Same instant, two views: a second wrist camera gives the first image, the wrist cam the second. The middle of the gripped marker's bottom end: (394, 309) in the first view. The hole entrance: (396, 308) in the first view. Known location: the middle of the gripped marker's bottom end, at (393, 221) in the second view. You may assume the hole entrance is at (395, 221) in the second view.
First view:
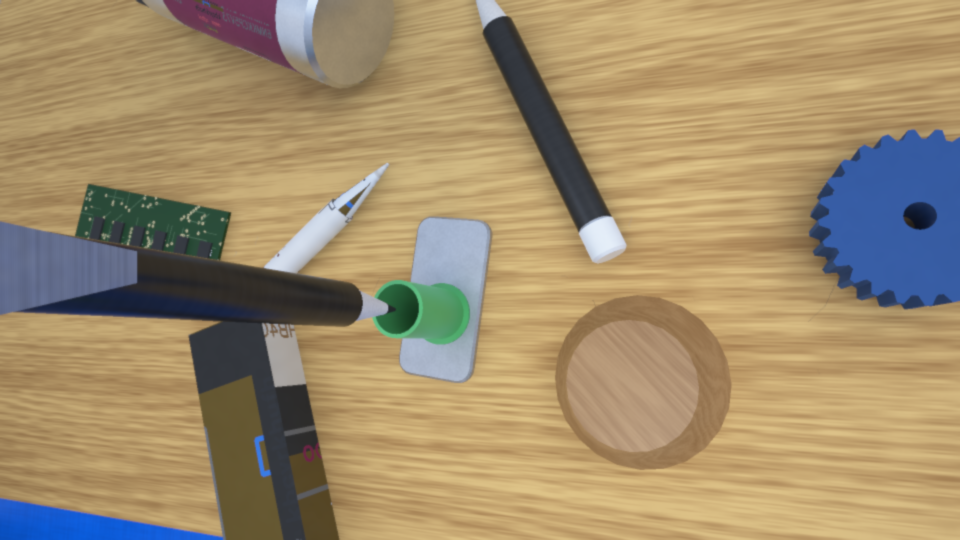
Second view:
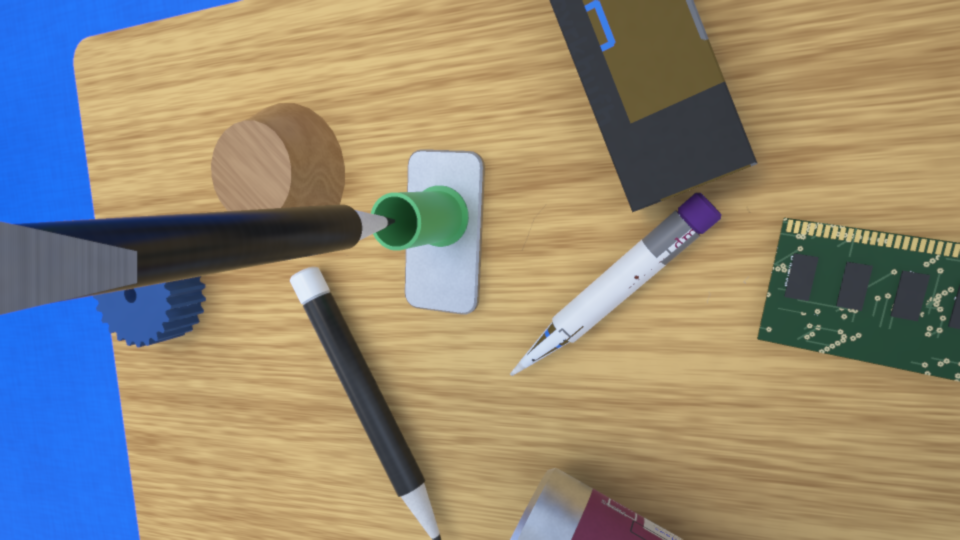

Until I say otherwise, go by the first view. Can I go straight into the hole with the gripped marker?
Yes. It's lined up and straight, so push it straight in.
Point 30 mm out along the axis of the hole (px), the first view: (341, 302)
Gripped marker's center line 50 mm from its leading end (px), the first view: (287, 298)
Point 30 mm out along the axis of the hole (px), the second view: (339, 228)
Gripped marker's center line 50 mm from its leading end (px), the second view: (287, 233)
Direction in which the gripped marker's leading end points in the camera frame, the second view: [0.36, -0.13, 0.93]
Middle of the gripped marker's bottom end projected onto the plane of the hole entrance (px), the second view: (395, 220)
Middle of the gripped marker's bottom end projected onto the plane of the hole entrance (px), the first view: (396, 309)
